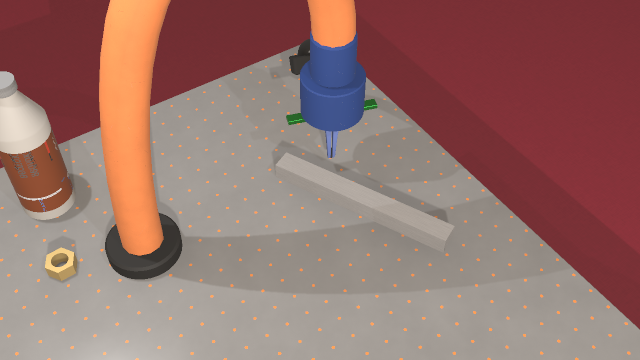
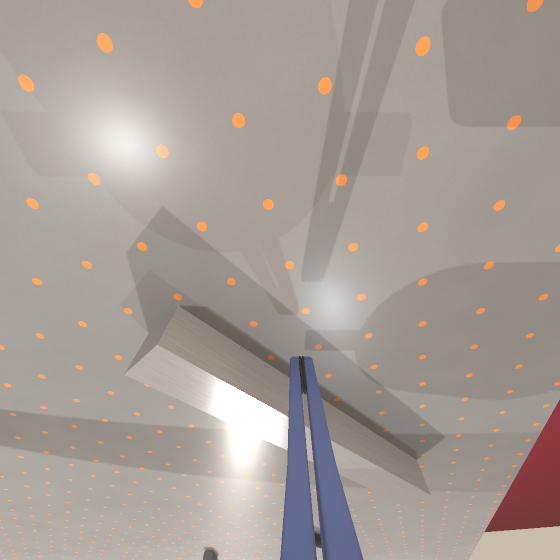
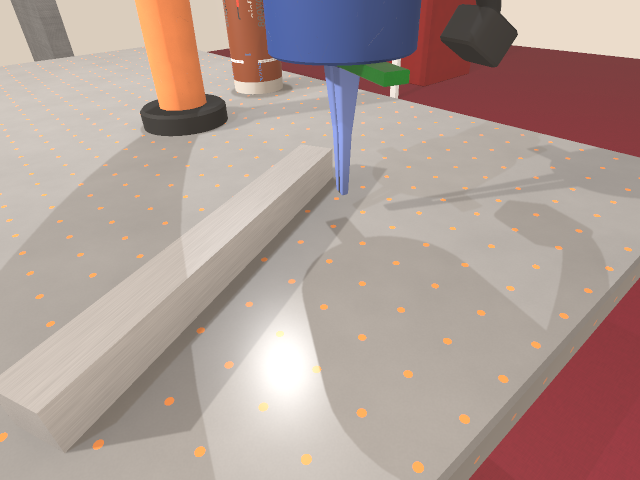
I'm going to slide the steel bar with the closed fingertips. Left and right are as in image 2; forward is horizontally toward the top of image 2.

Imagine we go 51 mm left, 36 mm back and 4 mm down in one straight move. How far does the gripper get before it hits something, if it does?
About 25 mm
